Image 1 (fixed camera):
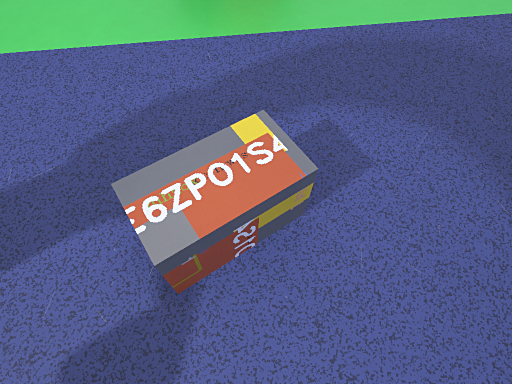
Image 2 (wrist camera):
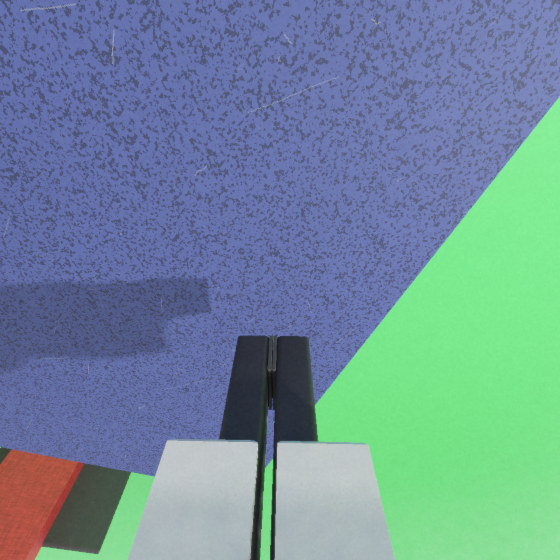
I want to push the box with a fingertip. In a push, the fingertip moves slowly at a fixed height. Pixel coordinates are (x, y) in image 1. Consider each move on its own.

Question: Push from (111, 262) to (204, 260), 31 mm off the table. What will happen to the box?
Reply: It slides, and turns counterclockwise by about 25° (seen from above).

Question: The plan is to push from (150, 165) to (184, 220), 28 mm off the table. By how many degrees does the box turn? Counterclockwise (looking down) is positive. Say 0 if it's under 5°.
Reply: 27

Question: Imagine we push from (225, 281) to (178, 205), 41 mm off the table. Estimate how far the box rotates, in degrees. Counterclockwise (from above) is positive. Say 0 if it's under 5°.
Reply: -33

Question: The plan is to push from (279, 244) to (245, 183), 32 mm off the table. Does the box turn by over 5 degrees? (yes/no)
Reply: yes

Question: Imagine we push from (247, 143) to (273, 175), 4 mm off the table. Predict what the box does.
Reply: It slides, and turns clockwise by about 25° (seen from above).

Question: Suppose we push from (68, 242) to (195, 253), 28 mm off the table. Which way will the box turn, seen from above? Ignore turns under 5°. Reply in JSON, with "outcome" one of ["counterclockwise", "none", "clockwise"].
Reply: {"outcome": "counterclockwise"}
